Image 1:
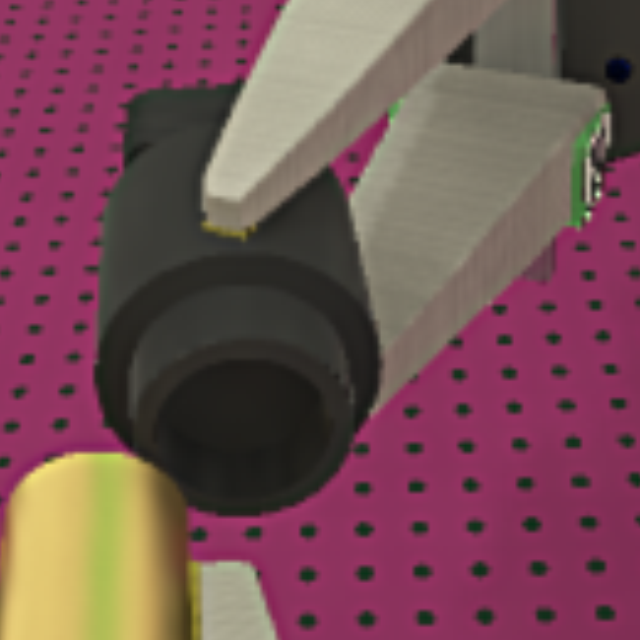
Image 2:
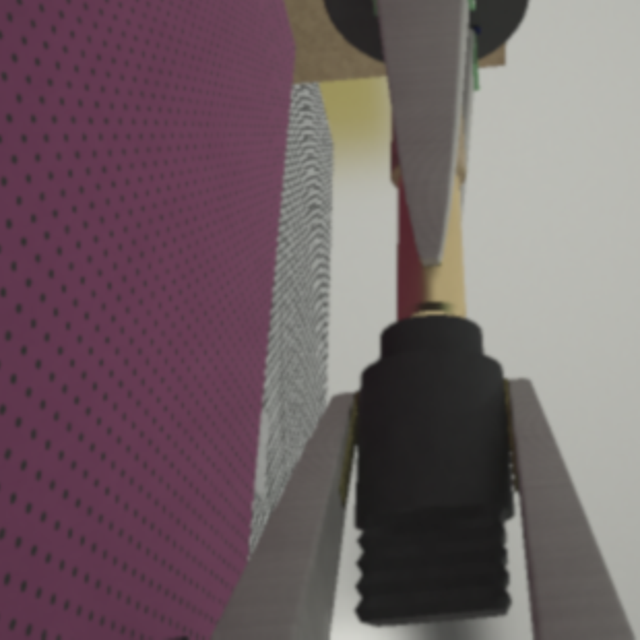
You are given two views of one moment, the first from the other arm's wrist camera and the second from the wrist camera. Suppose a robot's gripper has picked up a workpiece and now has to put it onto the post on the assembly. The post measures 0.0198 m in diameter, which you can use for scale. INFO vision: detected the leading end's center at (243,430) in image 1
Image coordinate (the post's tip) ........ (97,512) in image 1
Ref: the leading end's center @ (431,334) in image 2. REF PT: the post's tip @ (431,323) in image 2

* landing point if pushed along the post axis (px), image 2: (430,297)
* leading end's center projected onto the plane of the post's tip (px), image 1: (248,491)
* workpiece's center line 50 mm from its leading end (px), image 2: (436,567)
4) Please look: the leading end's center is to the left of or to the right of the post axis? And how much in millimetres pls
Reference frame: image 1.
right, 16 mm
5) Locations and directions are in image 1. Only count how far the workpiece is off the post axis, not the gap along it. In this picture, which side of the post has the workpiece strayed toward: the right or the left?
It has strayed toward the right.
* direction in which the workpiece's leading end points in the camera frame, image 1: [0.05, 0.41, -0.91]
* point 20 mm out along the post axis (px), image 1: (102,395)
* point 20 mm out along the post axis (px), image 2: (433,396)
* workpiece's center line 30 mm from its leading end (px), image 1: (231,280)
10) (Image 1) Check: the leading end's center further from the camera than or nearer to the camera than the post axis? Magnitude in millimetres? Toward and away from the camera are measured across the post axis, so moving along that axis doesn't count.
nearer, 2 mm
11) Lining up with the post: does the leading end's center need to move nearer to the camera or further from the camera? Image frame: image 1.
further
